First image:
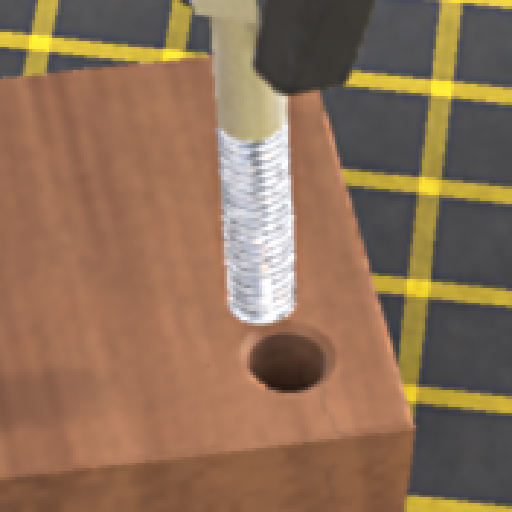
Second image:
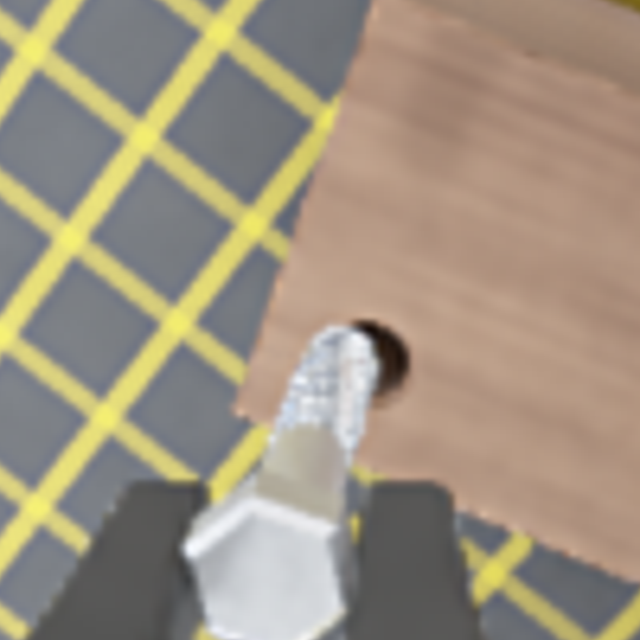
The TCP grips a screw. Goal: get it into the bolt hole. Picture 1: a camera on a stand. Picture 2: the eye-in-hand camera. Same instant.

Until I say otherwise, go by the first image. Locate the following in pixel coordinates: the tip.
(262, 303)

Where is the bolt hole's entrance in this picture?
(288, 356)

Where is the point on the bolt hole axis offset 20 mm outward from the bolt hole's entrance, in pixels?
(301, 201)

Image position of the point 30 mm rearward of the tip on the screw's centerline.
(247, 25)

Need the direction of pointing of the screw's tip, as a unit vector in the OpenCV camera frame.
[0.05, 0.69, 0.72]

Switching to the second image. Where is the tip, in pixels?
(340, 362)

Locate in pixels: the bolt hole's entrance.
(367, 362)

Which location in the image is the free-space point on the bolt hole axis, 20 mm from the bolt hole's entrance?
(297, 454)

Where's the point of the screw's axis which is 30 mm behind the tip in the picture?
(288, 519)

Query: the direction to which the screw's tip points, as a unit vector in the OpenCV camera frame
[0.00, -0.29, 0.96]

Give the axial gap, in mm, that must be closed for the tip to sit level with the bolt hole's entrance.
9 mm

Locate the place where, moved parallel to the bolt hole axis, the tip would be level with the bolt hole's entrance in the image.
(368, 327)

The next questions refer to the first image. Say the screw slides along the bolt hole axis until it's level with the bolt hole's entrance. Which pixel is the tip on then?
(257, 368)

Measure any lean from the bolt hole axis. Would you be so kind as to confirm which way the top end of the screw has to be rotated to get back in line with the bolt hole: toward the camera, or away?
Toward

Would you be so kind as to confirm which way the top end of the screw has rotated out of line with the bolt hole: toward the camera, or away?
Away

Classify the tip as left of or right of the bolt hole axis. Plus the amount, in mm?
left, 3 mm

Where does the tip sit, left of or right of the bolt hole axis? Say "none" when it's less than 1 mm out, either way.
left

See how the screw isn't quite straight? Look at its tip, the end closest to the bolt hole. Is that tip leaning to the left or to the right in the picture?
Right

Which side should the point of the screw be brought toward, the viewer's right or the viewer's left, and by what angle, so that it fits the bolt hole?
The viewer's left, 6°

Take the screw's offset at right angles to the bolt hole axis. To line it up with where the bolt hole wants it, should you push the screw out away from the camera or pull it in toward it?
Push out
